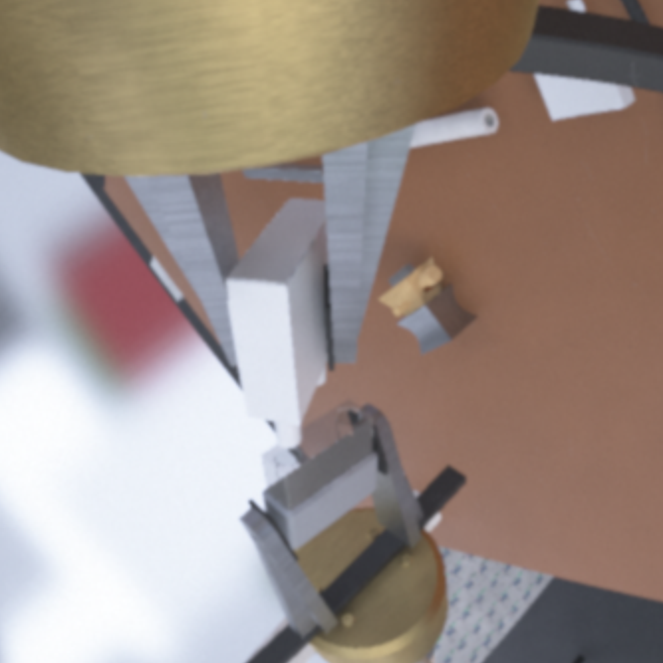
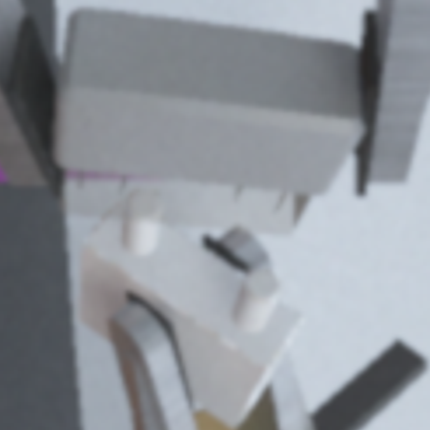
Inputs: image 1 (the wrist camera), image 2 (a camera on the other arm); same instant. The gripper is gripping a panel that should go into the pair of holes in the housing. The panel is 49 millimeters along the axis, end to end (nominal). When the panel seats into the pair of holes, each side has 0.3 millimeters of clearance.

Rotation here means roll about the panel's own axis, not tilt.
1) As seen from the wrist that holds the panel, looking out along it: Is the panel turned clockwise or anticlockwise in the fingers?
clockwise

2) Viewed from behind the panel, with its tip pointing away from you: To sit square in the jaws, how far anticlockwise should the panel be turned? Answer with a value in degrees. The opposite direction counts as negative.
+14
